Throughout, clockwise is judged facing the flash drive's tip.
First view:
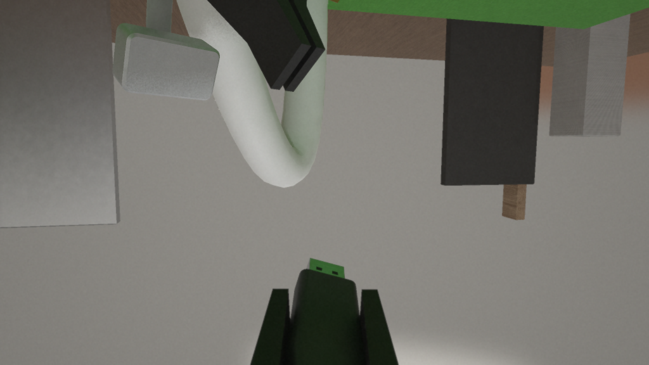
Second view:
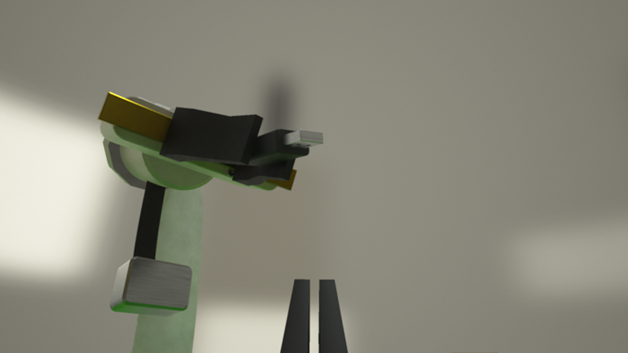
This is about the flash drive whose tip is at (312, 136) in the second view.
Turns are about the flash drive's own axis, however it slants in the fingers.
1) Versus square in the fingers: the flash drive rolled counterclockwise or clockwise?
counterclockwise

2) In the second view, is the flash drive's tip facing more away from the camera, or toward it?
toward
